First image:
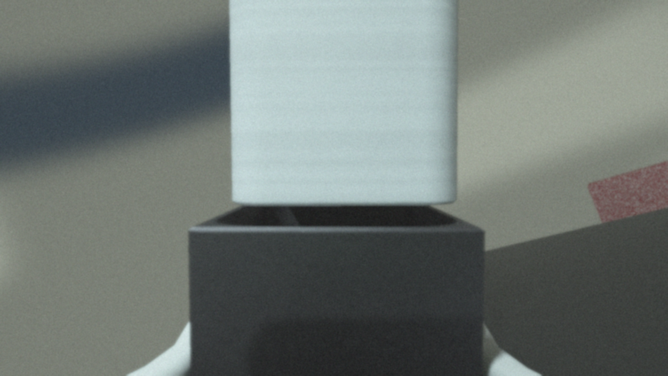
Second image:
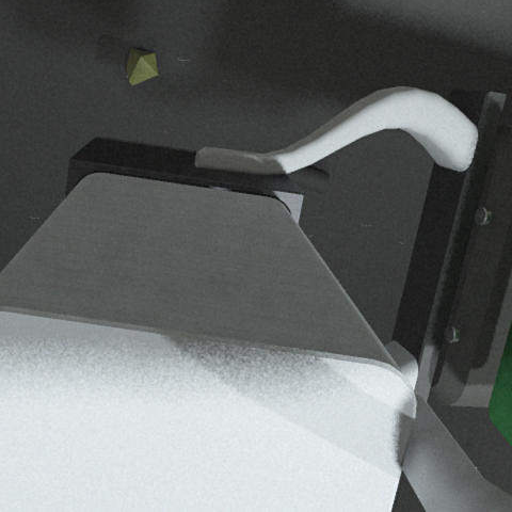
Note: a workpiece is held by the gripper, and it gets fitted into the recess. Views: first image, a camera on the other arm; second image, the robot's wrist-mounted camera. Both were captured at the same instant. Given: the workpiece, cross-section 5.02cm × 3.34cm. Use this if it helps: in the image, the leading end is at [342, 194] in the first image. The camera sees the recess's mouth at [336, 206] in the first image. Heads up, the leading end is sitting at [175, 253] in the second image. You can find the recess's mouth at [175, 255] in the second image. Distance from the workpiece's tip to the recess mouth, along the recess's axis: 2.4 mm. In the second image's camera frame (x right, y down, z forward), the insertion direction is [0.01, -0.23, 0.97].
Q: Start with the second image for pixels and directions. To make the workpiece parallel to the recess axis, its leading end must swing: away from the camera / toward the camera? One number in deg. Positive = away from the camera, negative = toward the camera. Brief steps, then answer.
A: If it were straight, the workpiece would be seen about 16° from end-on
It's seen about 16° from end-on
Its back end leans 16 - 16 = 0°
=> 0
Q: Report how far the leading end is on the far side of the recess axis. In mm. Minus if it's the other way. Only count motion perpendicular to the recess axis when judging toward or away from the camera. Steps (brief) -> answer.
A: The second image: leading end at [175, 253], recess at [175, 255]
The first image: leading end at [342, 194], recess at [336, 206]
Let g be the gap along the axis, d the offset away from the second image's camera, and s the offset to the right in the second image
s ≈ 0.0 mm
In the second image it looks -0.5 mm out along the axis: 0.28 g + 0.96 d = -0.5
In the first image it looks 2.4 mm out along the axis: 0.99 g - 0.01 d - 0.1 s = 2.4
Solving: g = 2.4 mm, d = -1.2 mm
=> -1.2
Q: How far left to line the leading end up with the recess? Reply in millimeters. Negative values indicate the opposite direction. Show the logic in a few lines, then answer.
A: Leading end at [175, 253], recess at [175, 255]
Gap along the axis ≈ 2.4 mm
Pushed straight in, it lands at [175, 251]
Its miss has a component of 0.2 px right
Scale that way ≈ 4.18 px/mm
Offset = 0.2 / 4.18 = 0.0 mm
=> 0.0
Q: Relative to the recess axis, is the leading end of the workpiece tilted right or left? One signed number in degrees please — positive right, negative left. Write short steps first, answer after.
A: Leading end at [175, 253]
50 mm back along its center line: [172, 341]
If it were straight, that would be at [174, 340]
The difference has a component of 2.7 px left
At about 6.21 px/mm, that's 2.7 / 6.21 = 0.4 mm
Its back end leans asin(0.4 / 50) = 0° that way
=> 0
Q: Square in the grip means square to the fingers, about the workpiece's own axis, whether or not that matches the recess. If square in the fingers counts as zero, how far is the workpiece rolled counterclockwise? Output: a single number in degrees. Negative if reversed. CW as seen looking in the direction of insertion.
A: -8
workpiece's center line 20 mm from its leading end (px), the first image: [342, 91]
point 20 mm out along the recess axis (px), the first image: [336, 103]
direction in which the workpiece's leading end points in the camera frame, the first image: [0.00, 1.00, 0.04]
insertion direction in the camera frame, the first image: [0.00, 1.00, 0.05]
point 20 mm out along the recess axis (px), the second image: [175, 282]
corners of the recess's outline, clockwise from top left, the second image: [74, 166], [298, 199], [270, 340], [58, 310]
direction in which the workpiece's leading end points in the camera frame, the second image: [0.02, -0.23, 0.97]
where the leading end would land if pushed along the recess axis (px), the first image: [342, 206]
